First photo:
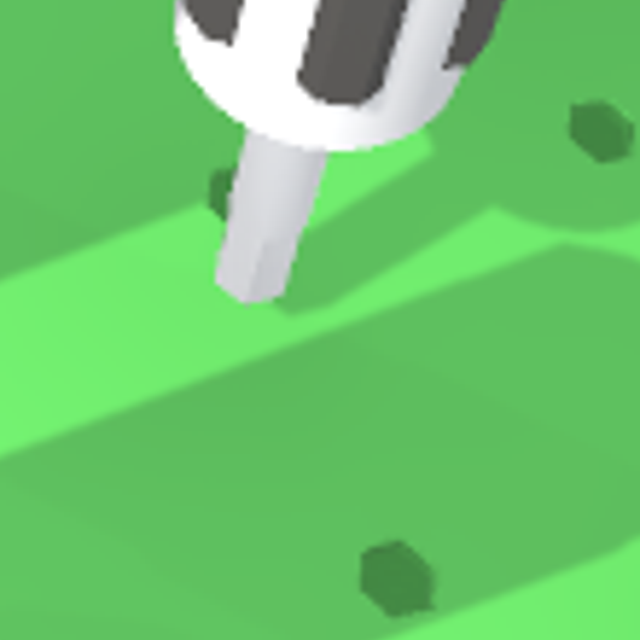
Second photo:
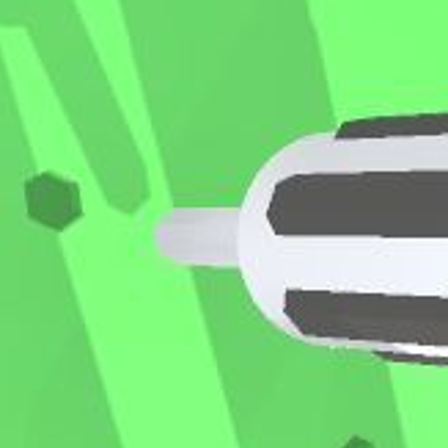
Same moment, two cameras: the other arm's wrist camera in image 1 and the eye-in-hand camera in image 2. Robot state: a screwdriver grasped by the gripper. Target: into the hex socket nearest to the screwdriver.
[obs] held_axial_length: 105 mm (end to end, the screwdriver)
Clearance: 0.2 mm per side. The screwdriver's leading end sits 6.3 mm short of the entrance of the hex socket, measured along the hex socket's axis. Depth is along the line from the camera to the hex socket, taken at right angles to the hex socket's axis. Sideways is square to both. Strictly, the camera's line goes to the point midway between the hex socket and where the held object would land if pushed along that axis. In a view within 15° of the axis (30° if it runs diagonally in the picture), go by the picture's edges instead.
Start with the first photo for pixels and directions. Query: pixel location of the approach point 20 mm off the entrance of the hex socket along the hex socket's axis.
(321, 80)

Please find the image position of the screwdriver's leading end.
(250, 275)

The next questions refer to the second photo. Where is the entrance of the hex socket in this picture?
(55, 198)

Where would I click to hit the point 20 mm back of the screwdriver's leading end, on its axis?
(270, 237)

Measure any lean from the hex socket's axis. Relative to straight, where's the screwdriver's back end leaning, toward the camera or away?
It's leaning toward the camera.

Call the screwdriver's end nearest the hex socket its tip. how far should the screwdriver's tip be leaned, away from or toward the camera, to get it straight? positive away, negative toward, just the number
-9°

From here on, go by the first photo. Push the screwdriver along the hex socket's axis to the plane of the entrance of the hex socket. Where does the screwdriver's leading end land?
(226, 310)

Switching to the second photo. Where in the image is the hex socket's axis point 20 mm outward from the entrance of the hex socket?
(166, 175)

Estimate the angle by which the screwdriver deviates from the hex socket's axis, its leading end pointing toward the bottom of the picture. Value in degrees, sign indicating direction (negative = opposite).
-5

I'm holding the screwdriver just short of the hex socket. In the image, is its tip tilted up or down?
Up

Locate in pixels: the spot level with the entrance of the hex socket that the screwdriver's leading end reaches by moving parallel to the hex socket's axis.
(143, 242)

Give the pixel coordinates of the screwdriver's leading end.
(177, 236)

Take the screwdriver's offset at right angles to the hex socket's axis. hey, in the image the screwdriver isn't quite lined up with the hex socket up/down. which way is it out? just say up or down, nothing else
down

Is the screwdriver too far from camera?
Yes

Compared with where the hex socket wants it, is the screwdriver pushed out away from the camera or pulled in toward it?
Pushed out

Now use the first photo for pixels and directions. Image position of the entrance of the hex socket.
(246, 198)

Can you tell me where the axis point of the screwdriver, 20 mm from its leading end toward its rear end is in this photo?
(290, 134)
